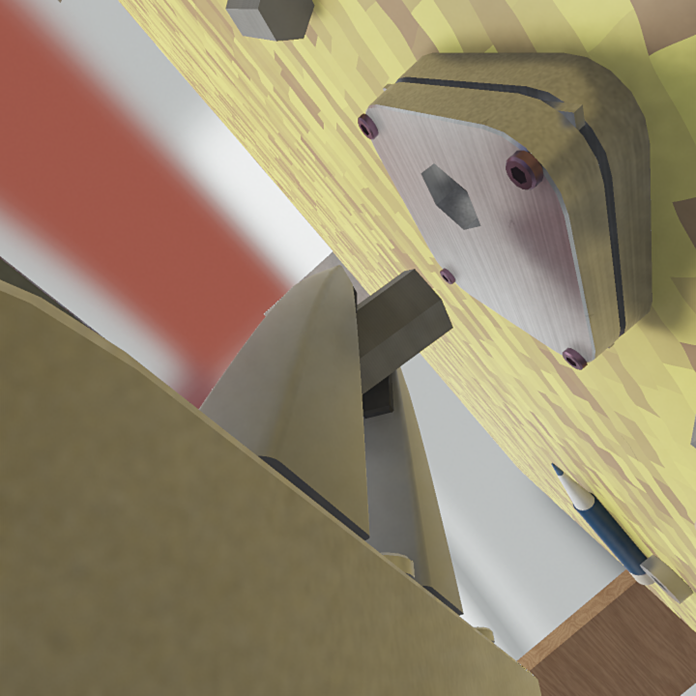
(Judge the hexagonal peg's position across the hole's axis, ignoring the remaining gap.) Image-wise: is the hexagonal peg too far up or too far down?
Too far down

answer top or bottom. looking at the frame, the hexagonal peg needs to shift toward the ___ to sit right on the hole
top

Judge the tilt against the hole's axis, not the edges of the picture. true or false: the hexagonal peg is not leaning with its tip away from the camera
false

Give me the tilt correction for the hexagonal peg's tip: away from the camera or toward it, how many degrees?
Toward the camera, 3°

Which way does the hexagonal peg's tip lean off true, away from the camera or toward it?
Away

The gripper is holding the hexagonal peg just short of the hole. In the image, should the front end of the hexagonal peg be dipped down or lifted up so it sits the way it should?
up

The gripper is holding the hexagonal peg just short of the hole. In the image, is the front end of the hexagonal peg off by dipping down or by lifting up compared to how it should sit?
down

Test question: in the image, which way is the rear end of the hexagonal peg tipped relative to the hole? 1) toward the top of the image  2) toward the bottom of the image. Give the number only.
1

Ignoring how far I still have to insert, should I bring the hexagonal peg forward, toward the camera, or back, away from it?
I should bring it back.
